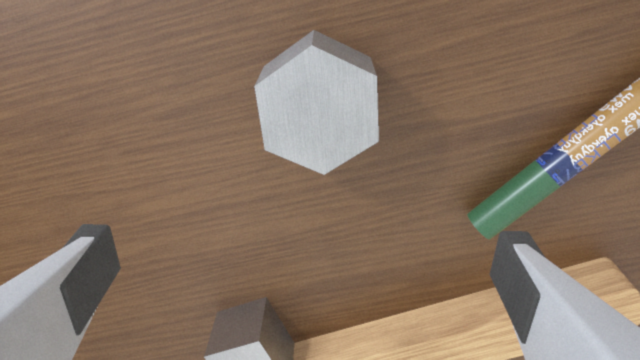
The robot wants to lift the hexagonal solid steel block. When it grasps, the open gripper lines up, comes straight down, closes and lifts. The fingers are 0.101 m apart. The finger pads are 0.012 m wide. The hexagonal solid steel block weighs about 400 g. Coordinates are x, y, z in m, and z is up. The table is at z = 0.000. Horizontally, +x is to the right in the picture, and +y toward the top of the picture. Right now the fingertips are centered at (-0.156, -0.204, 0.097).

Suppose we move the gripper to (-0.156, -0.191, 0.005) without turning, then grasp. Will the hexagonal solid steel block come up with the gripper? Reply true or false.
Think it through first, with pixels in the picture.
Open fingertips: (197, 93) and (432, 96)
Their height above the table: 0.005 m
Way in: clear.
The fingers overlap it by 0.023 m from their tips.
Width at the pads: 0.046 m
Once gripped, the pads press on it about 5° from head-on.
Weight: about 400 g
Center of mass: (319, 102), 0.000 m horizontally from the middle of where it's gripped
The pads can hold that.
Answer: true

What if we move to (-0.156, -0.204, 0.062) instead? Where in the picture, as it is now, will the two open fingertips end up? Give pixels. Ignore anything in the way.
(160, 183) and (461, 187)

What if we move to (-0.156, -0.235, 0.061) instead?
(173, 255) and (447, 260)

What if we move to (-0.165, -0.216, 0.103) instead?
(85, 295) and (459, 301)

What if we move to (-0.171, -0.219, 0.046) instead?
(140, 196) and (403, 200)

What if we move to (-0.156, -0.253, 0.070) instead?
(174, 308) and (446, 313)

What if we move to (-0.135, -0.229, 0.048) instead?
(234, 222) and (495, 227)

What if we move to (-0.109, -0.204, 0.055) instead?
(299, 174) and (591, 179)
